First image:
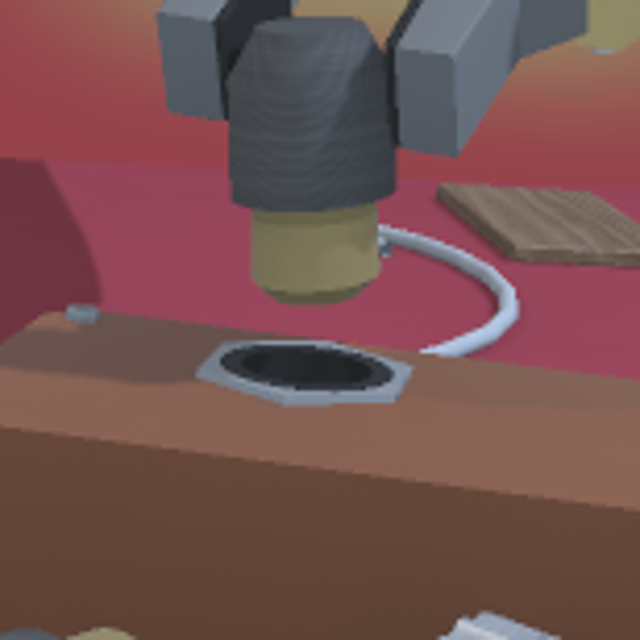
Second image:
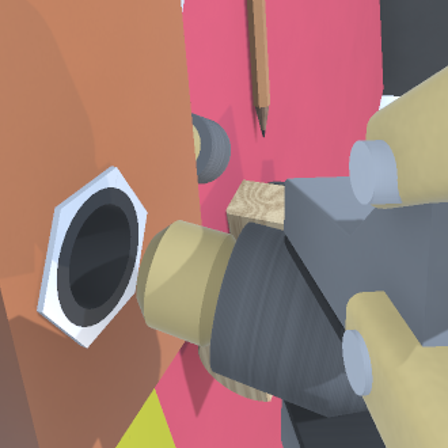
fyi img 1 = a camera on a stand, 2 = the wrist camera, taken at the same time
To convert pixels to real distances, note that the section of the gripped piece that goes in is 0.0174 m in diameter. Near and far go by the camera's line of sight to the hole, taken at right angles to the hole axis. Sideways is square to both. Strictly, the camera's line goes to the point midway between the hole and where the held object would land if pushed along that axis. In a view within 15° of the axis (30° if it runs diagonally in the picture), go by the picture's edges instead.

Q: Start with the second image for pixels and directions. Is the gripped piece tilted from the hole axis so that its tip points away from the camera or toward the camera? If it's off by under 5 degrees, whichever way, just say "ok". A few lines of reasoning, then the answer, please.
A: Tip at (152, 268)
20 mm back along its center line: (273, 307)
If it were straight, that would be at (271, 298)
The difference has a component of 5.3 px away from the camera
At about 1.83 px/mm, that's 5.3 / 1.83 = 2.9 mm
Its back end leans asin(2.9 / 20) = 8° that way, so its tip points toward the camera
So: toward
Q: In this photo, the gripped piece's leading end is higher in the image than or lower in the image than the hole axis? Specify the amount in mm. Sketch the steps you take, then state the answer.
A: Tip at (152, 268), hole at (102, 255)
Gap along the axis ≈ 10.2 mm
Pushed straight in, it lands at (103, 254)
Its miss has a component of 0.9 px up in the image
Scale that way ≈ 5.96 px/mm
Offset = 0.9 / 5.96 = 0.2 mm
So: higher, 0.2 mm
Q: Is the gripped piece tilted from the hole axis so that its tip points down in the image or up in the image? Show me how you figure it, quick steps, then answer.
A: Tip at (152, 268)
20 mm back along its center line: (273, 307)
If it were straight, that would be at (271, 298)
The difference has a component of 7.6 px down in the image
At about 7.11 px/mm, that's 7.6 / 7.11 = 1.1 mm
Its back end leans asin(1.1 / 20) = 3° that way, so its tip points up in the image
So: up
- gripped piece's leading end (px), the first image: (316, 293)
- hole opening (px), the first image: (307, 367)
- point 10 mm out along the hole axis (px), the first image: (316, 294)
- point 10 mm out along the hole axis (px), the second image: (151, 268)
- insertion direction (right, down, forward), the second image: [-0.86, -0.07, 0.51]
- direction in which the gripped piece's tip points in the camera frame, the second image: [-0.90, -0.17, 0.40]
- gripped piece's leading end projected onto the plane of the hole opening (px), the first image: (307, 367)
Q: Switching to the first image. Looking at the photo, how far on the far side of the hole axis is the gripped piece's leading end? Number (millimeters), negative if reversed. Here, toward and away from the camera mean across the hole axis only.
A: -0.2
